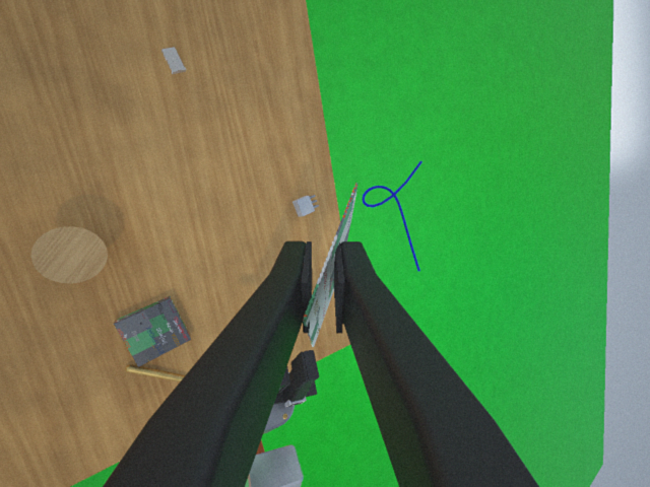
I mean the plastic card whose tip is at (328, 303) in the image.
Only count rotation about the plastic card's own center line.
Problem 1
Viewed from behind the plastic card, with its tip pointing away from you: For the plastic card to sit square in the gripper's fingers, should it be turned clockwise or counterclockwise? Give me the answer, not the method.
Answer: counterclockwise
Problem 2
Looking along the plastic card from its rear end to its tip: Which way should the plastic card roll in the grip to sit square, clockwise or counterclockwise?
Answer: counterclockwise
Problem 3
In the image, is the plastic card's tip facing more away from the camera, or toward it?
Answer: away
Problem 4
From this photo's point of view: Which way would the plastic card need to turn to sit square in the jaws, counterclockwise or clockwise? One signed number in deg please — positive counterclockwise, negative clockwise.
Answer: 20
